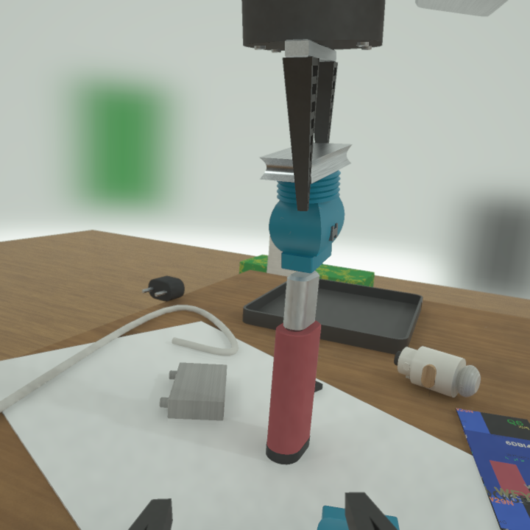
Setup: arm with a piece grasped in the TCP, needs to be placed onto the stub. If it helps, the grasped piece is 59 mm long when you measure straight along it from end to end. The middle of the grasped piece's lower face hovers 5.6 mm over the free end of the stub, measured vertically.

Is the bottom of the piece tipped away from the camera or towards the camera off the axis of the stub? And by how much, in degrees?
10° away
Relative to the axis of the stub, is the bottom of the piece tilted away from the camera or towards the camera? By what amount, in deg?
10° away
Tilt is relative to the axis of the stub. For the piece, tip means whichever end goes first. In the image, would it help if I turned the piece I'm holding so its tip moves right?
No
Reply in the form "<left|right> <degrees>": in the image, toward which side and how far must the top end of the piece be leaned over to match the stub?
right 4
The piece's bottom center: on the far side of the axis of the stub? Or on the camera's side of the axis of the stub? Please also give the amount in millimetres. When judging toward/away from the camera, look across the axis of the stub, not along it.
Unclear from this view: probably between 1.0 mm to the far side and 12.0 mm to the far side. I'd look again from closer, or from another side.
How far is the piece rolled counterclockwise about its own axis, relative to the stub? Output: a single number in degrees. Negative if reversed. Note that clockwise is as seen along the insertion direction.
-1
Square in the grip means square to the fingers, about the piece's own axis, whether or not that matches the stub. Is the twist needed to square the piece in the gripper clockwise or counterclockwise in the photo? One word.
counterclockwise
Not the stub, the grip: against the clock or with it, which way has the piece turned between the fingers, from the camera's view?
with
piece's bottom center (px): (307, 261)
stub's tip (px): (303, 273)
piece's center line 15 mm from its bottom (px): (307, 235)
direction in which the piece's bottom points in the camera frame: [0.02, 0.93, 0.37]
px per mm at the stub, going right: 1.9
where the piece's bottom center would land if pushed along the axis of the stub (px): (306, 271)
